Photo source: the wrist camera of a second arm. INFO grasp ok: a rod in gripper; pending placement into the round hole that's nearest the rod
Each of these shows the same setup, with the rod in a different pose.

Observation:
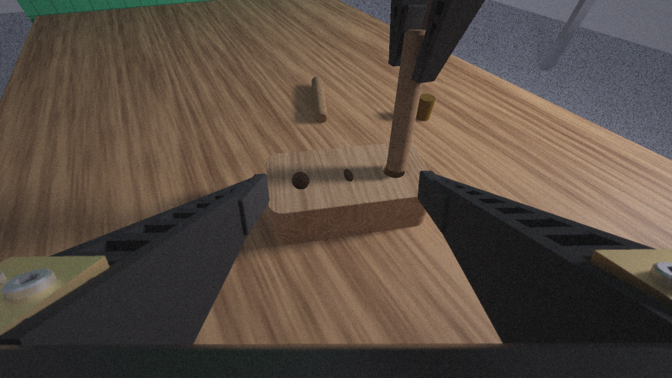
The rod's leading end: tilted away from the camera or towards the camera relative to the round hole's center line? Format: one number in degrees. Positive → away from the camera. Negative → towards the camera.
-12
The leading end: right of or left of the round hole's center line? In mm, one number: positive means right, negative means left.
1.6
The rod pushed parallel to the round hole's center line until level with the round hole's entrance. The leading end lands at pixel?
(395, 172)
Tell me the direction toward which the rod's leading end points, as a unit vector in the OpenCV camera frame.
[-0.02, 0.83, 0.55]

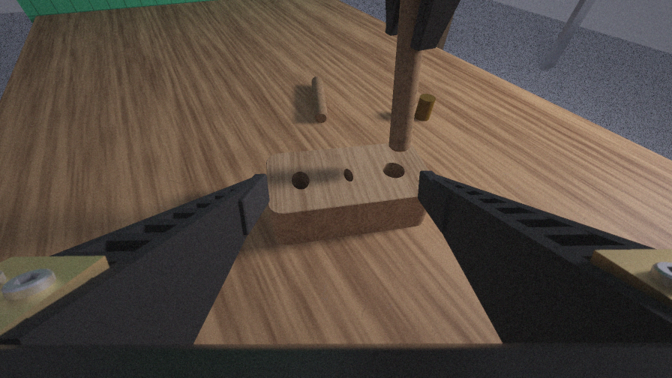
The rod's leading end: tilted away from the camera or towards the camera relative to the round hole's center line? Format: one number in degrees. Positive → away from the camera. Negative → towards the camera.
-9
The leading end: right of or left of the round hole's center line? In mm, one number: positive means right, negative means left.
-0.2
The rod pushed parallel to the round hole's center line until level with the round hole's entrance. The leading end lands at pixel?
(393, 169)
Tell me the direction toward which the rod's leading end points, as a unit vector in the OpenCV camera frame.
[0.04, 0.81, 0.59]

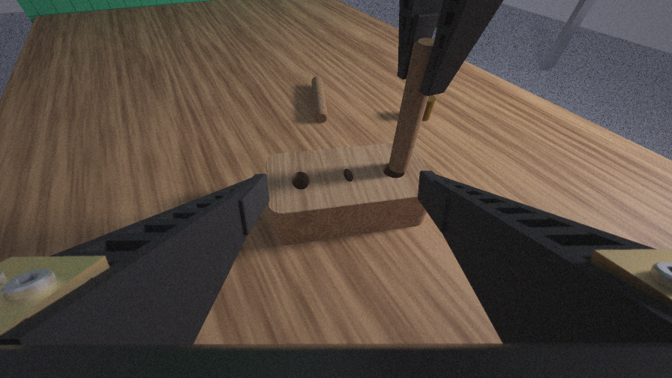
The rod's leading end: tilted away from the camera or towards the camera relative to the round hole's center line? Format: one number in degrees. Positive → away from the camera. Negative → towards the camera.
2
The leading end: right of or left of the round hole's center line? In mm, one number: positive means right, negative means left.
2.8
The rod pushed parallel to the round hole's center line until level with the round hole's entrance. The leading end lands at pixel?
(397, 168)
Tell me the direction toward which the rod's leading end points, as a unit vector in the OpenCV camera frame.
[-0.01, 0.67, 0.75]

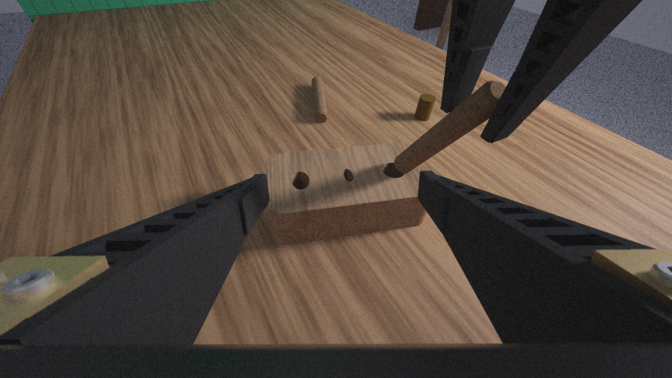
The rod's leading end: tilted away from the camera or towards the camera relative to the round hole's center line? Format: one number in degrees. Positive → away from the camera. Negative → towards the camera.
19
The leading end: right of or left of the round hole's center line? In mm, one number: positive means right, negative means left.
5.0
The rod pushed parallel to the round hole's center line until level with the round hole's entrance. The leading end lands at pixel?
(401, 167)
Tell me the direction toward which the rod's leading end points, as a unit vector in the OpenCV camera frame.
[-0.28, 0.29, 0.91]

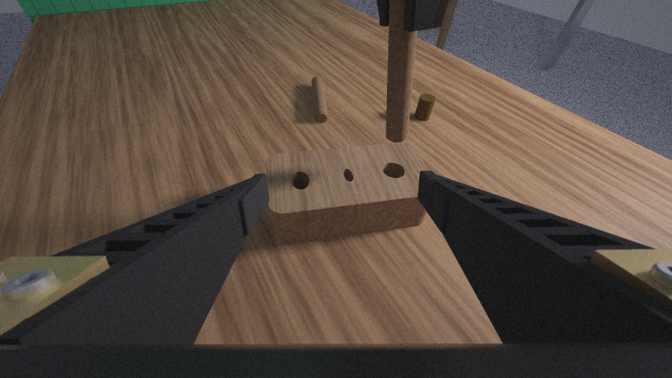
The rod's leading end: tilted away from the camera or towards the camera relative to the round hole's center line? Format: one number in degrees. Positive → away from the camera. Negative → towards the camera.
-5
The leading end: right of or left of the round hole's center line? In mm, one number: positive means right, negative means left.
-3.8
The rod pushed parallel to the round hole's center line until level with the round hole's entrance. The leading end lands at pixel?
(389, 168)
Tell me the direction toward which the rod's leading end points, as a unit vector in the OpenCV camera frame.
[0.09, 0.76, 0.64]

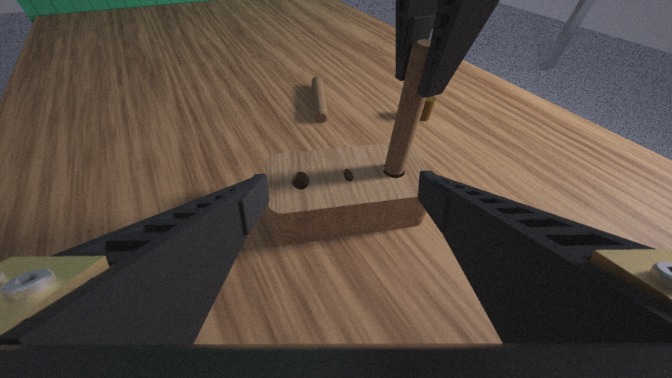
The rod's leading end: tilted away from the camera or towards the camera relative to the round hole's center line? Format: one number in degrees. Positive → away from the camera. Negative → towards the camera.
0
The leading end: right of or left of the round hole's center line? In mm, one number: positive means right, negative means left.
0.0
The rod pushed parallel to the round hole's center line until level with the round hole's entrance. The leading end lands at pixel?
(393, 170)
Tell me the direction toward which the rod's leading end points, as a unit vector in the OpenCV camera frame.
[-0.04, 0.68, 0.73]

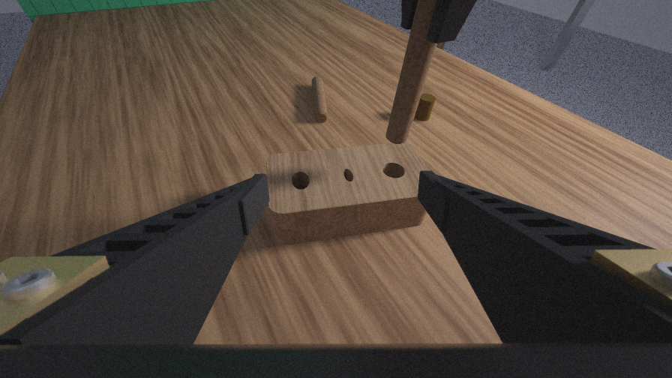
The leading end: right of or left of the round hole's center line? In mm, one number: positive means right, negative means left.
-4.2
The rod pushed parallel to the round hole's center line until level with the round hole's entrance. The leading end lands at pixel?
(388, 167)
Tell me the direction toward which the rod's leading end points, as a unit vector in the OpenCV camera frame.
[-0.06, 0.68, 0.73]
